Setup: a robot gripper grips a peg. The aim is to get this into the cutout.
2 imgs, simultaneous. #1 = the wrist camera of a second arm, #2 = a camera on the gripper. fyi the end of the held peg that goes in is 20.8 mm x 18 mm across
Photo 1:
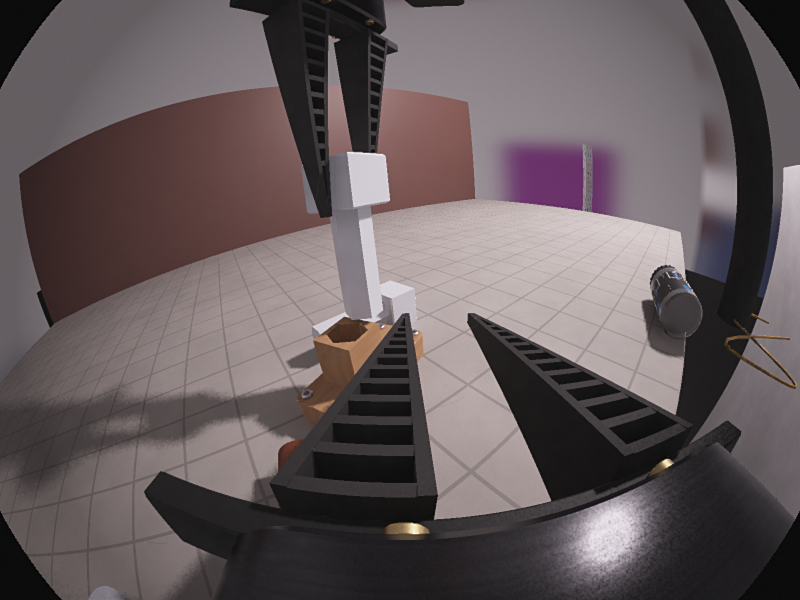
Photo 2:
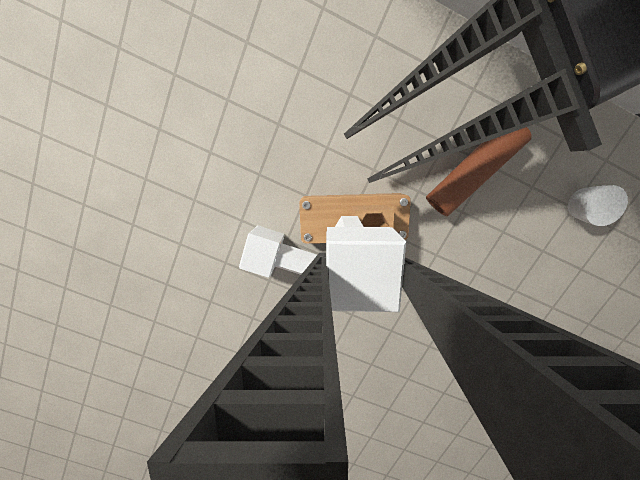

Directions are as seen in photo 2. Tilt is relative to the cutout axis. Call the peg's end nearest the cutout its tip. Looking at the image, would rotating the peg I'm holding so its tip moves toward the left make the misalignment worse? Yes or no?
No
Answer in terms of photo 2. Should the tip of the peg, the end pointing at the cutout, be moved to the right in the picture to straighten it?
No
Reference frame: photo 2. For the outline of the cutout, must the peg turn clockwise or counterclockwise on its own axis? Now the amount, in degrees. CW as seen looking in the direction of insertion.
2° counterclockwise
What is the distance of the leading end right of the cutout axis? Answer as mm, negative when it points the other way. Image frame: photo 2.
-17
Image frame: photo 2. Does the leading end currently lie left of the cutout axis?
yes
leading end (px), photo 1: (364, 311)
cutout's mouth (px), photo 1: (346, 331)
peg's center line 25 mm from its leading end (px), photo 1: (357, 267)
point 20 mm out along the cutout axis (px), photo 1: (338, 295)
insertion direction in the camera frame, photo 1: [0.09, 0.90, 0.42]
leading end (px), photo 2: (349, 229)
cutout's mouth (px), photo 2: (374, 227)
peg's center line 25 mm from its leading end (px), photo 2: (352, 239)
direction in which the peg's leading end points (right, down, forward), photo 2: [0.03, -0.27, 0.96]
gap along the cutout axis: 3 mm
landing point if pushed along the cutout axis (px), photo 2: (348, 228)
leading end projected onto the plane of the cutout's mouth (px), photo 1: (364, 316)
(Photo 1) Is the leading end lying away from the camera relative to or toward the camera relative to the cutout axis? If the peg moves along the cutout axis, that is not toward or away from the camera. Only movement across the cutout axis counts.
away
